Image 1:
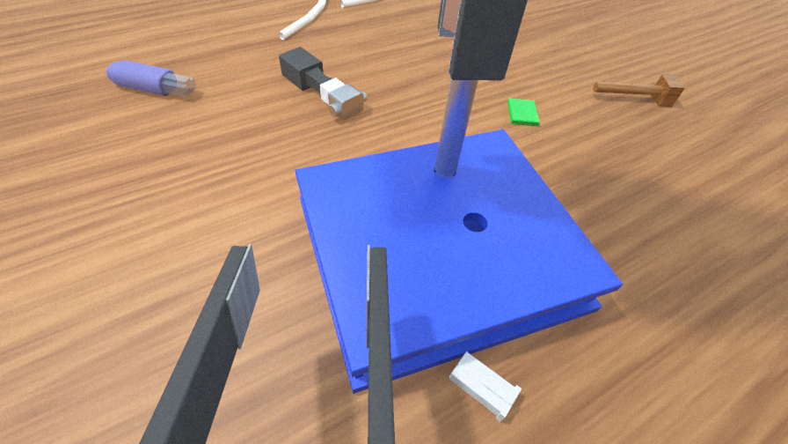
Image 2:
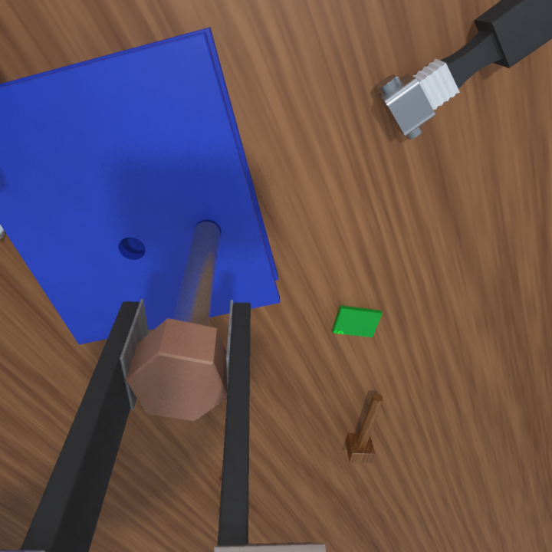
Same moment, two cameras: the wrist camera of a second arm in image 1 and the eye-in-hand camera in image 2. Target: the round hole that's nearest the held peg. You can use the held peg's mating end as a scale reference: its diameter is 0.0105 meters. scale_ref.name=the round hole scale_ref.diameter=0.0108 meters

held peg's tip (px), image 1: [445, 168]
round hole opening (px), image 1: [445, 170]
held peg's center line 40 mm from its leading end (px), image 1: [461, 95]
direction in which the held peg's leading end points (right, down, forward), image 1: [-0.06, 0.62, 0.78]
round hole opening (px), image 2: [207, 231]
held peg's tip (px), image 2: [207, 233]
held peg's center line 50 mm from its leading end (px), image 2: [192, 310]
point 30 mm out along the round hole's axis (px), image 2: [200, 272]
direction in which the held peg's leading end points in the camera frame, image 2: [-0.04, -0.55, 0.83]
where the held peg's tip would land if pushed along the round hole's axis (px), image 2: [207, 231]
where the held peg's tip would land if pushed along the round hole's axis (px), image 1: [445, 170]
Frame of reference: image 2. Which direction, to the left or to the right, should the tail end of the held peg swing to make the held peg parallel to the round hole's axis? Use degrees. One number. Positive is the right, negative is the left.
+0.1
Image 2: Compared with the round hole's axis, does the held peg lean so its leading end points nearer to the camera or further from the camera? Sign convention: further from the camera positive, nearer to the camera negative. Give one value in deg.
0.0
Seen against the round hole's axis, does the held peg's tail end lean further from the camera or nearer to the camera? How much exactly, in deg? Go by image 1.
nearer, 0.1°
